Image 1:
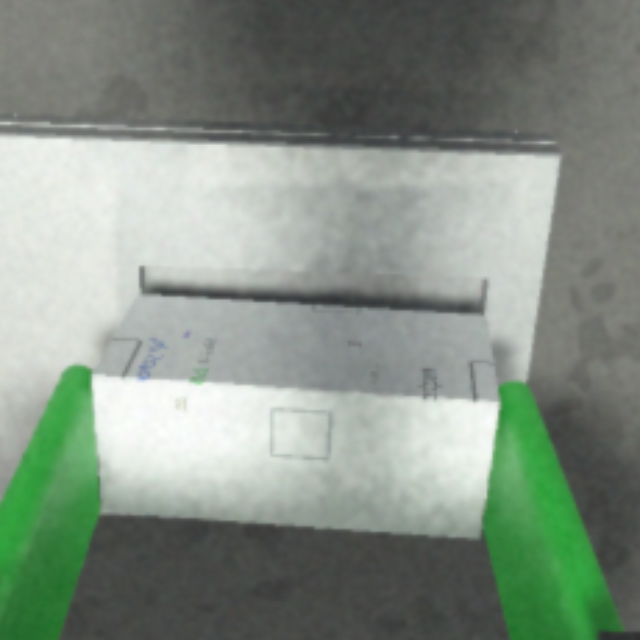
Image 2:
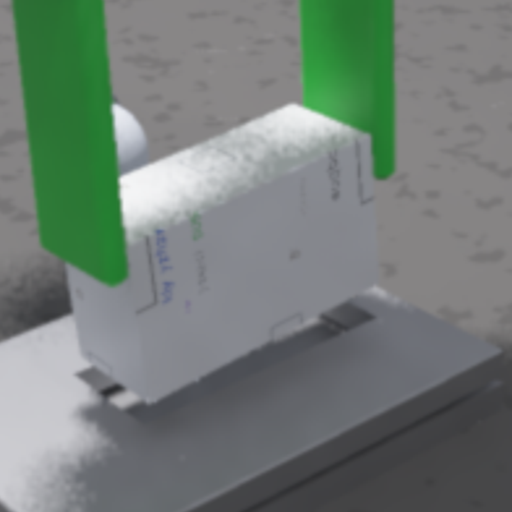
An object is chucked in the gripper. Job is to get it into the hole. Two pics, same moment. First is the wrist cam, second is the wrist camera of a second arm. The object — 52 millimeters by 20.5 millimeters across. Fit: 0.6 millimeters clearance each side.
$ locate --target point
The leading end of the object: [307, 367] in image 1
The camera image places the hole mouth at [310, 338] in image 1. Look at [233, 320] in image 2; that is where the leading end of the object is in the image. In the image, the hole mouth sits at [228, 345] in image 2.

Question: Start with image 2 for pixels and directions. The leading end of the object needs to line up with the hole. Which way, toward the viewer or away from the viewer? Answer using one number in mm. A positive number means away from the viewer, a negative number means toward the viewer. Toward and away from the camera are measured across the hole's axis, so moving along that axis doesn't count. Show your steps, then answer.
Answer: Image 2: leading end at [233, 320], hole at [228, 345]
Image 1: leading end at [307, 367], hole at [310, 338]
Let g be the gap along the axis, d the offset away from image 2's camera, and s the offset to the right in image 2
s ≈ 1.1 mm
In image 2 it looks 4.3 mm out along the axis: 0.86 g + 0.5 d = 4.3
In image 1 it looks 4.4 mm out along the axis: 0.38 g - 0.72 d + 0.58 s = 4.4
Solving: g = 6.2 mm, d = -2.0 mm
=> 2.0
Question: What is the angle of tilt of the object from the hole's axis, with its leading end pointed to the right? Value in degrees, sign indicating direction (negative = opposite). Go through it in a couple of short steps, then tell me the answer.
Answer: Leading end at [233, 320]
30 mm back along its center line: [216, 170]
If it were straight, that would be at [225, 166]
The difference has a component of 9.2 px to the left
At about 5.9 px/mm, that's 9.2 / 5.9 = 1.6 mm
Its back end leans asin(1.6 / 30) = 3° that way, so its leading end points to the right
=> 3
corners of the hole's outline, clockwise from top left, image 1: [138, 265], [489, 278], [472, 406], [143, 394]
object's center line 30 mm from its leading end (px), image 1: [290, 459]
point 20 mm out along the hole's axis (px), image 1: [310, 392]
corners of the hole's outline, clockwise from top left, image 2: [72, 374], [300, 277], [377, 317], [144, 424]
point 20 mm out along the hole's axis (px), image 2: [223, 246]
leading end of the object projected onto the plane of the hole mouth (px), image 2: [234, 350]
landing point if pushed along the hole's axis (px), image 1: [308, 351]
